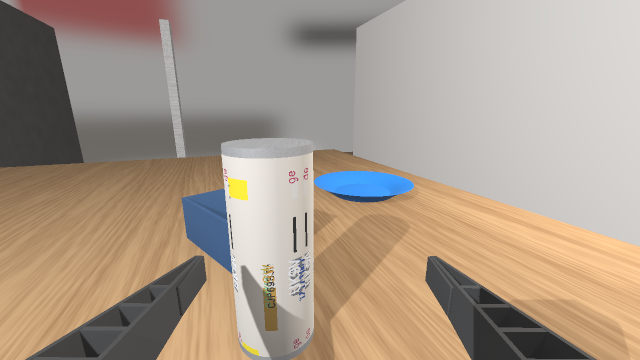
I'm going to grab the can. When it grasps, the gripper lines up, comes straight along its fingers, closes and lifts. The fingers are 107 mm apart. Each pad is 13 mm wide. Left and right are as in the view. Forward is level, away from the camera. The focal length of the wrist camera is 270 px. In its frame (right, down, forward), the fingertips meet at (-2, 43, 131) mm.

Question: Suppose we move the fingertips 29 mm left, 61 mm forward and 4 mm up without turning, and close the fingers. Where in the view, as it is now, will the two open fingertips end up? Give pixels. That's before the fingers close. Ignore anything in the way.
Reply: (199, 213) and (352, 214)

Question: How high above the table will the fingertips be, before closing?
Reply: 82 mm

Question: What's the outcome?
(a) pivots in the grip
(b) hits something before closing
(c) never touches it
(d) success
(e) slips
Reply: d
